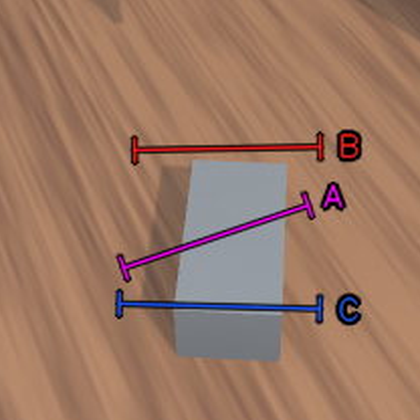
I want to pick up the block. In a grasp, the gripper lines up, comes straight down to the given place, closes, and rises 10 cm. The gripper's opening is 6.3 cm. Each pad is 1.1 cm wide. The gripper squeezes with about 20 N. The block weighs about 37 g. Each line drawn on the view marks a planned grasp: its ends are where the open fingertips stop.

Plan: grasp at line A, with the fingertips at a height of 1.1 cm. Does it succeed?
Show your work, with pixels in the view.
Open fingertips: (123, 267) and (308, 205)
Way in: clear.
The fingers overlap it by 1.2 cm from their tips.
Width at the pads: 3.8 cm
Once gripped, the pads press on it about 5° from head-on.
Weight: about 37 g
Center of mass: (234, 255), 1.1 cm horizontally from the middle of where it's gripped
The pads can hold that.
Answer: Yes.
